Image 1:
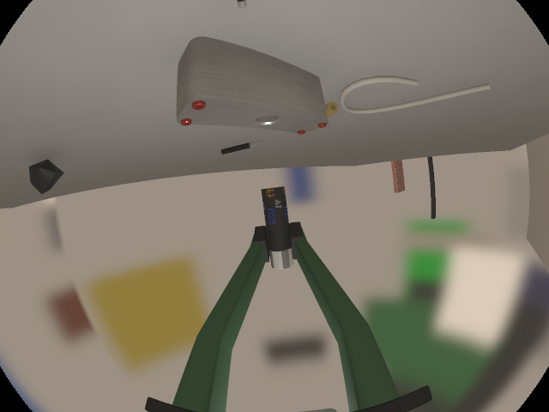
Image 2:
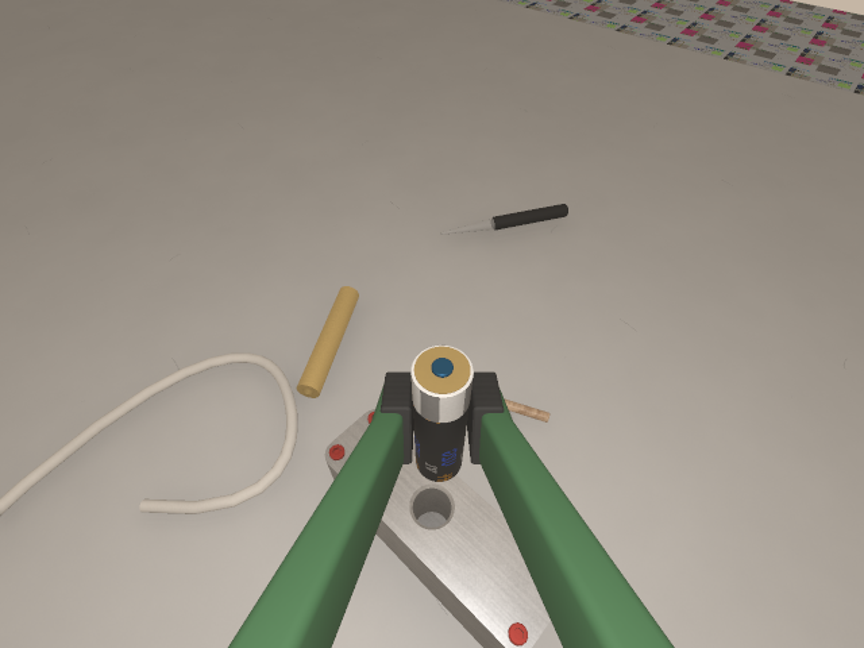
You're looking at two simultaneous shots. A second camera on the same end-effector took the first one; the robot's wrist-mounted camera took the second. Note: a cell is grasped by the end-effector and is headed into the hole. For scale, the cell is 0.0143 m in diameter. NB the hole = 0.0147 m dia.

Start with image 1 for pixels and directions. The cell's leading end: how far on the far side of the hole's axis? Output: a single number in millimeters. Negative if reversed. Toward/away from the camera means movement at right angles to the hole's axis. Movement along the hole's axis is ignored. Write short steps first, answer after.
Image 1: leading end at x=272, y=187, hole at x=267, y=120
Image 2: leading end at x=438, y=459, hole at x=432, y=506
Let g be the gap along the axis, d the offset away from image 1's camera, and s the offset to the right in image 1
s ≈ -1.9 mm
In image 1 it looks 39.9 mm out along the axis: 0.94 g + 0.33 d = 39.9
In image 2 it looks 13.5 mm out along the axis: 0.31 g + 0.95 d + 0.03 s = 13.5
Solving: g = 42.3 mm, d = 0.5 mm
Final answer: 0.5

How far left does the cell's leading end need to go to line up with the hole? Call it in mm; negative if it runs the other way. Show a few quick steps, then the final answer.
Leading end at x=272, y=187, hole at x=267, y=120
Gap along the axis ≈ 42.3 mm
Pushed straight in, it lands at x=264, y=120
Its miss has a component of 3.1 px left
Scale that way ≈ 1.61 px/mm
Offset = 3.1 / 1.61 = 1.9 mm
Final answer: -1.9

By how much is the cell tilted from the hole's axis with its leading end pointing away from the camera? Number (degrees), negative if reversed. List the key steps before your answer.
If it were straight, the cell would be seen about 90° from end-on
It's seen about 90° from end-on
Its back end leans 90 - 90 = 0°
Final answer: 0
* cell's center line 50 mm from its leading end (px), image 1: x=282, y=265
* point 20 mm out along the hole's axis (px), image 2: x=432, y=486
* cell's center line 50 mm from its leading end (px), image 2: x=442, y=369
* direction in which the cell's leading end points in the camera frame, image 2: [0.00, 0.63, 0.78]
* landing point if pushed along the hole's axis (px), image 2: x=437, y=505

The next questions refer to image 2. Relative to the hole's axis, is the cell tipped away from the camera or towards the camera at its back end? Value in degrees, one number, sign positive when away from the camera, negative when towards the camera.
0
